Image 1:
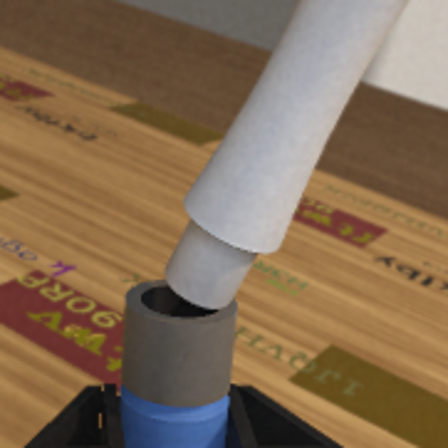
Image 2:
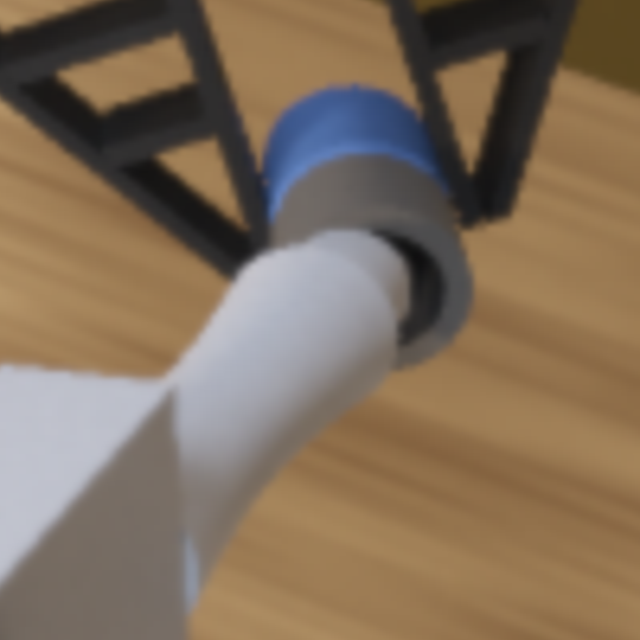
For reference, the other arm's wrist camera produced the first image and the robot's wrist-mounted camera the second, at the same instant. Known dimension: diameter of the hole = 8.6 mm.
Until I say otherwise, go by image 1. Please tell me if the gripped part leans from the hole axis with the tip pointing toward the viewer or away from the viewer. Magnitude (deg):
Away, 7 degrees
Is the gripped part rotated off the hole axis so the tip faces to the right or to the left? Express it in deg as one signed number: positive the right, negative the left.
-21
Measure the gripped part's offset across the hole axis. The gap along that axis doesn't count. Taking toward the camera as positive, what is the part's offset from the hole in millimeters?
2.1 mm
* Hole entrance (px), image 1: [181, 300]
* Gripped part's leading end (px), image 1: [196, 286]
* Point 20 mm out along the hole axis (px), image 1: [194, 117]
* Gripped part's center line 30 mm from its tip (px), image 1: [337, 25]
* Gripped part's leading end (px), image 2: [352, 283]
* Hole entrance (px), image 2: [376, 291]
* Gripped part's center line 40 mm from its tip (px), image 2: [118, 537]
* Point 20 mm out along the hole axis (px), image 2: [408, 440]
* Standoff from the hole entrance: 2.6 mm
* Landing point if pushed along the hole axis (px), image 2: [348, 265]
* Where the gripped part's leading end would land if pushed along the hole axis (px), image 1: [194, 309]
